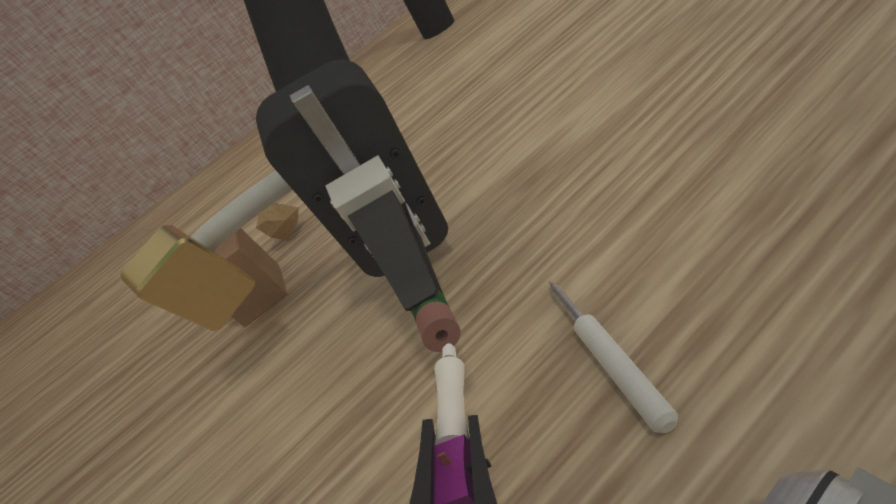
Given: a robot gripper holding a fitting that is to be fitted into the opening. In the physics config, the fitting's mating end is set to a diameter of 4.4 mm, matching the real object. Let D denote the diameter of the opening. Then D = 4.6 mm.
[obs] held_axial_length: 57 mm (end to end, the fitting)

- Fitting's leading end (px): (448, 346)
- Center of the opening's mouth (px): (441, 335)
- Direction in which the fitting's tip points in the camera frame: [-0.02, -0.46, 0.89]
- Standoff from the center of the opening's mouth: 1.03 cm
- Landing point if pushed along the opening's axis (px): (441, 329)
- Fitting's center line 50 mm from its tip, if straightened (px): (503, 470)

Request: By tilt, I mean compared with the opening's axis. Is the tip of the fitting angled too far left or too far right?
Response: Too far right

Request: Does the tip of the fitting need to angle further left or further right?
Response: Further left

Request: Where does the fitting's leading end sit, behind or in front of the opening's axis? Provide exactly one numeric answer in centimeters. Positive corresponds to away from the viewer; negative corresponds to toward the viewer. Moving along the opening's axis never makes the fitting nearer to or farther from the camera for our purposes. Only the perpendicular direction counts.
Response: -0.27

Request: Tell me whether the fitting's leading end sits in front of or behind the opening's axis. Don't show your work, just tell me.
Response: In front
